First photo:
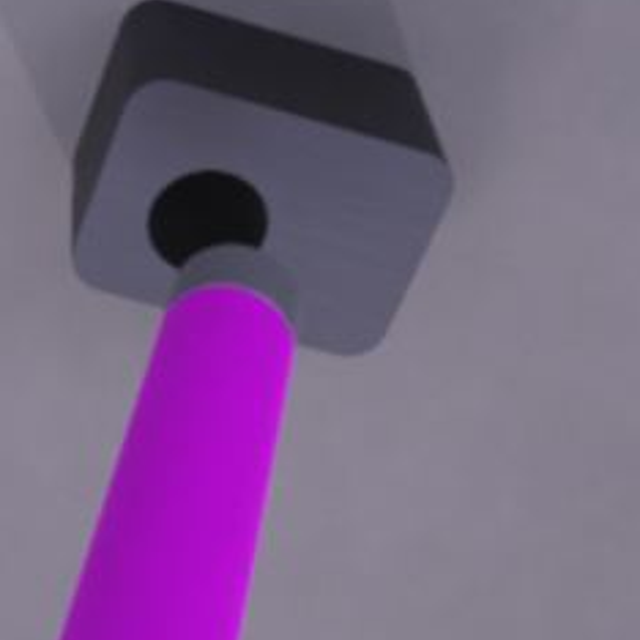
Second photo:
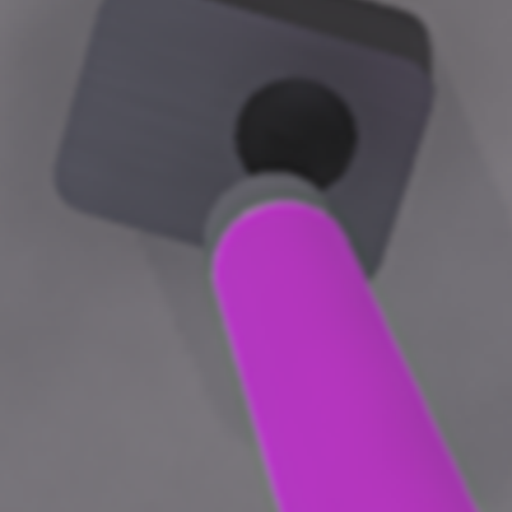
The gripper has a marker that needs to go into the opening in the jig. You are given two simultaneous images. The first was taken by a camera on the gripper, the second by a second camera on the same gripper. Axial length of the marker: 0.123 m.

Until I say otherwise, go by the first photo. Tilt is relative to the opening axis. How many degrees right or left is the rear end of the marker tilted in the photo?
11° left.
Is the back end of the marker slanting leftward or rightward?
It slants leftward.
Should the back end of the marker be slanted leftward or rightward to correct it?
It should be slanted rightward.
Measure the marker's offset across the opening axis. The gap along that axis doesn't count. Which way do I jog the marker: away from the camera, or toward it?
away
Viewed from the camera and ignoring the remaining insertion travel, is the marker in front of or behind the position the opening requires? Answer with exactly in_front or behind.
in_front
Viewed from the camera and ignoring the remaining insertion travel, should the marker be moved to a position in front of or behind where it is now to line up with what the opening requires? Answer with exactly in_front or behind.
behind
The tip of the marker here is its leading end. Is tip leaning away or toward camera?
away
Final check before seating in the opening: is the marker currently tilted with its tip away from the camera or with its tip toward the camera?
It is tilted with its tip 3° away from the camera.
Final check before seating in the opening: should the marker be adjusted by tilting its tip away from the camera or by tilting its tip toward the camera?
It should be adjusted by tilting its tip 3° toward the camera.
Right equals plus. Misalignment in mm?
2.7 mm
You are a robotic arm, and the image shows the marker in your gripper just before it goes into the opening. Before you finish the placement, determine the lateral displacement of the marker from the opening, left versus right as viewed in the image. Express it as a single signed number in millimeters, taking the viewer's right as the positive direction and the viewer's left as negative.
+2.7 mm
